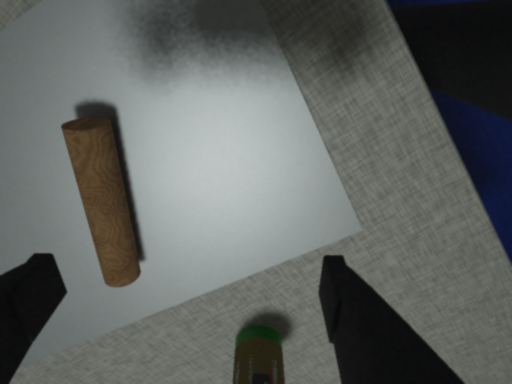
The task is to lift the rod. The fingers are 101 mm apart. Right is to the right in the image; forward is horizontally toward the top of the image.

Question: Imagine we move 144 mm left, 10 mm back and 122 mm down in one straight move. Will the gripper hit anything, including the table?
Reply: Yes.

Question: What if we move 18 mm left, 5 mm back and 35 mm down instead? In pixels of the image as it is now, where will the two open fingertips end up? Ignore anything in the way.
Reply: [64, 230] and [270, 232]

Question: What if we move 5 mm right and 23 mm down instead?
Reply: [100, 237] and [323, 238]
